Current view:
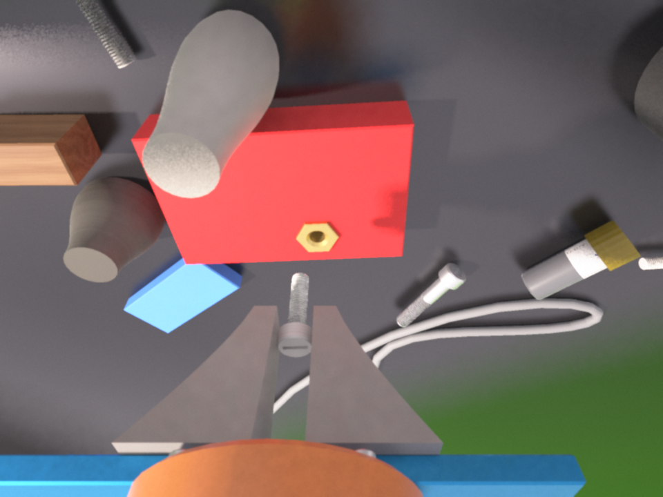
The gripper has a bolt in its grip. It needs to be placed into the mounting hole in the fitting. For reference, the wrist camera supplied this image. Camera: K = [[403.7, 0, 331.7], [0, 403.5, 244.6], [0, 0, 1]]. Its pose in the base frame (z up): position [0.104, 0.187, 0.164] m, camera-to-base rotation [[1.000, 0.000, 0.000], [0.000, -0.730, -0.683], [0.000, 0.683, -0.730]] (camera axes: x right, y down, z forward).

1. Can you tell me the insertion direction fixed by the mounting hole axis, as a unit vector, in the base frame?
[0.00, 0.00, -1.00]
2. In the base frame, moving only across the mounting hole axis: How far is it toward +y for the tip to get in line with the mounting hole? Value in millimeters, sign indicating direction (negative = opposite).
-7
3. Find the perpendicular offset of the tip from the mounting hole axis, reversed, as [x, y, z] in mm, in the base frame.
[5.1, -7.3, 0.0]
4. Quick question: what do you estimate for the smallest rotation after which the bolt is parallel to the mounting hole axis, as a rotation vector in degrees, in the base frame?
[1, 0, 0]
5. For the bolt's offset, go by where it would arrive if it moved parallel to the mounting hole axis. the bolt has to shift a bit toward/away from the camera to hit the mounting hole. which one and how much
away, 7 mm
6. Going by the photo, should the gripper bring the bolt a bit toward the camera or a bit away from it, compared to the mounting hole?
A bit away from the camera, 7 mm.
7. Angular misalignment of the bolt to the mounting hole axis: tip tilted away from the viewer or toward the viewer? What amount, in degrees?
Away, 1°
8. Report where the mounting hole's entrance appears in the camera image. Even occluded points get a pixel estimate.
[317, 238]
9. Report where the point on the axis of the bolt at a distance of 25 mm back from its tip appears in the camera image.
[295, 336]
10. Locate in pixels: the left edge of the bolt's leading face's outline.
[292, 277]
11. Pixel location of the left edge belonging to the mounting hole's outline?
[309, 238]
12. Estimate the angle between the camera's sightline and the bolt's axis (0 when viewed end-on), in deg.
47°
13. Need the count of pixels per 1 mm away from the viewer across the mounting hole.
1.8
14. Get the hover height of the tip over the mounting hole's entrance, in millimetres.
29 mm
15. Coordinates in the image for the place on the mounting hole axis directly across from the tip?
[315, 291]
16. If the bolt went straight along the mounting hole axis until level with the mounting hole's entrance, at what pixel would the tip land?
[304, 225]
